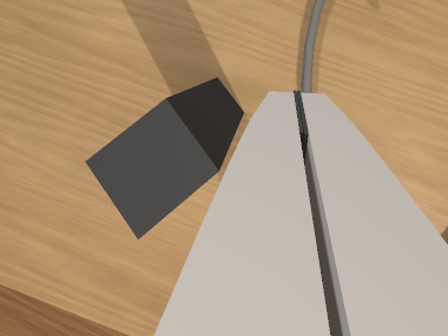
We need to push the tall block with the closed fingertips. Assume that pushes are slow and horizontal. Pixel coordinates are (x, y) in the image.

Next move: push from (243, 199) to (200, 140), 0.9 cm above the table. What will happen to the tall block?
It slides, and turns clockwise by about 25° (seen from above).
